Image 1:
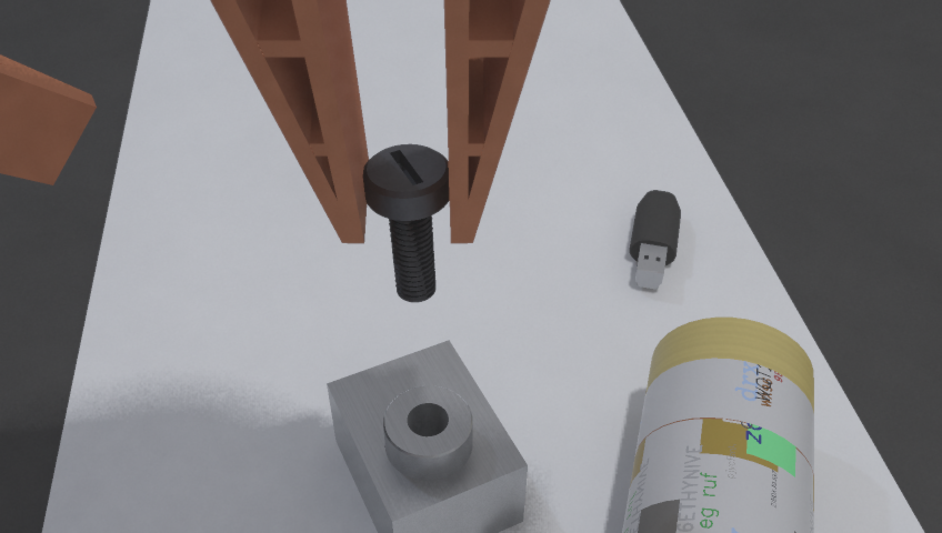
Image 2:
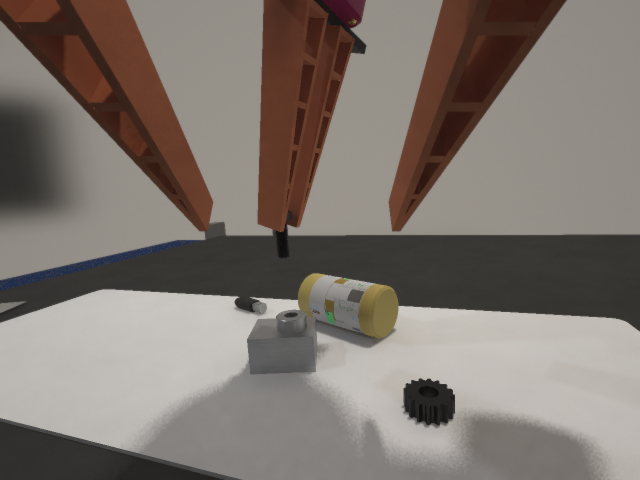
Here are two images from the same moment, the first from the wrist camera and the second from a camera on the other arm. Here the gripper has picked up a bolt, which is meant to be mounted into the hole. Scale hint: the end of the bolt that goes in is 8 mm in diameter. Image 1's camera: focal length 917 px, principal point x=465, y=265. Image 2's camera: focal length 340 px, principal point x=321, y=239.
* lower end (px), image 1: x=416, y=289
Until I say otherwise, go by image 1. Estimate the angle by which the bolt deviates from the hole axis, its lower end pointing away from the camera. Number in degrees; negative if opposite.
0
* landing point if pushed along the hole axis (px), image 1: x=422, y=414
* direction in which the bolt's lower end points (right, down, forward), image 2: [0.07, 0.98, 0.17]
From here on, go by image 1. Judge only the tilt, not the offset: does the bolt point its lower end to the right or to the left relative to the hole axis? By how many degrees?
right, 1°
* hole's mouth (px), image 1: x=427, y=419
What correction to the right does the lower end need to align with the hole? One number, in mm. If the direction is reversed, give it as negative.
1.1
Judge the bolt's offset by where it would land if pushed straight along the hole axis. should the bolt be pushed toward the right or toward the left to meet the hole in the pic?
toward the right
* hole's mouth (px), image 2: x=291, y=314
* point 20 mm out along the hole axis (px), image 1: x=425, y=360
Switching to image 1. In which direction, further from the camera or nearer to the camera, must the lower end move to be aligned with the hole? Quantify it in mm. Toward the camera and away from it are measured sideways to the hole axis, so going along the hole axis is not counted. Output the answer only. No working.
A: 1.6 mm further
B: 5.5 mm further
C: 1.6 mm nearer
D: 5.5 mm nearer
C
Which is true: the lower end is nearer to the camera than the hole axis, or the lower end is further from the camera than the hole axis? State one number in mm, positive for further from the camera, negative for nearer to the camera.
1.6
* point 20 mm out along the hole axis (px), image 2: x=288, y=285
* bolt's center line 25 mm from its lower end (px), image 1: x=407, y=187
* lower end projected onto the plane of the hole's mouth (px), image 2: x=288, y=315
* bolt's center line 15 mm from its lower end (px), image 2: x=281, y=234
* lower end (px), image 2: x=283, y=257
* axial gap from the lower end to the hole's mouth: 39.2 mm
